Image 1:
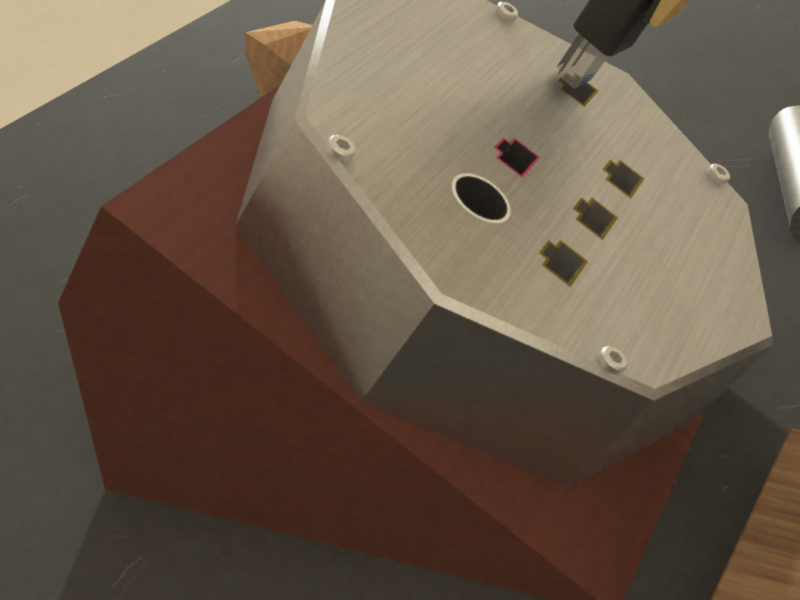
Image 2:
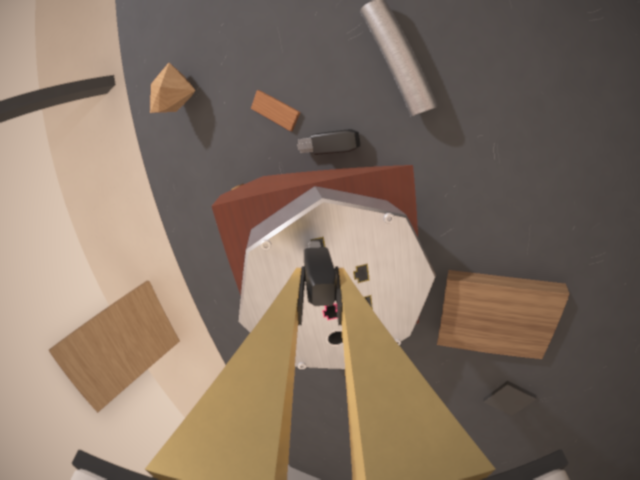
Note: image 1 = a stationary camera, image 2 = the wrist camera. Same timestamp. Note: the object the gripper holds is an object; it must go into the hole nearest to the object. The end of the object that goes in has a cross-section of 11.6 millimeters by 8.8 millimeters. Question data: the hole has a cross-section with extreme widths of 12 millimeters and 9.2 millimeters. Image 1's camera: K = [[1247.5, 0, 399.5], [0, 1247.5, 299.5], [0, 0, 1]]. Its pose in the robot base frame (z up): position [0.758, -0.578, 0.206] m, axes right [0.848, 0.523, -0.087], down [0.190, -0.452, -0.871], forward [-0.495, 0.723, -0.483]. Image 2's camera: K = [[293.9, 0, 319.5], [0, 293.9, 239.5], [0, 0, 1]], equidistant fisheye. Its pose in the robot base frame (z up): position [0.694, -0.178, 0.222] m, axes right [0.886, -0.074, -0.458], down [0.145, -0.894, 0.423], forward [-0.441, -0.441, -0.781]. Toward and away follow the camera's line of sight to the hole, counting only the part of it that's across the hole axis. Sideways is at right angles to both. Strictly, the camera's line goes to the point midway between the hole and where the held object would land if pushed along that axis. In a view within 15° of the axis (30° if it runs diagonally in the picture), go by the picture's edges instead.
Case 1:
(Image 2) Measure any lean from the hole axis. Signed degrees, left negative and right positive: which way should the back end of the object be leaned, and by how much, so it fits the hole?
+1.6°
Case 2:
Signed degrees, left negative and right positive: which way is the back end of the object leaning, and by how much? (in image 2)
-1.6°
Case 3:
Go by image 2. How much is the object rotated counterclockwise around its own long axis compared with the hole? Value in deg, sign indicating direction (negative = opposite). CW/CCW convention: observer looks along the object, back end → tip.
-10.1
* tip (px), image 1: (574, 77)
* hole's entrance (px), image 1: (579, 89)
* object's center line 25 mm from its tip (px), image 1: (621, 8)
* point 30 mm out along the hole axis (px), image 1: (639, 9)
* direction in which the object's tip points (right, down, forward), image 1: [-0.43, 0.65, 0.63]
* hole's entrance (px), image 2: (318, 247)
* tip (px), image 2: (313, 250)
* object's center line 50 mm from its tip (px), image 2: (323, 293)
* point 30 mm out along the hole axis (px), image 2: (326, 269)
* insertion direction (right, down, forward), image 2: [-0.13, -0.37, 0.92]
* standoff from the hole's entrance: 2.0 mm
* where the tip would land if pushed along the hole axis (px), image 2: (313, 248)
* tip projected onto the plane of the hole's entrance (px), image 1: (570, 82)
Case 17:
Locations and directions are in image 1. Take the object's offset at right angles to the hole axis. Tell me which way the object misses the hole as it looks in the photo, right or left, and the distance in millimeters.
Left, 3.4 millimeters
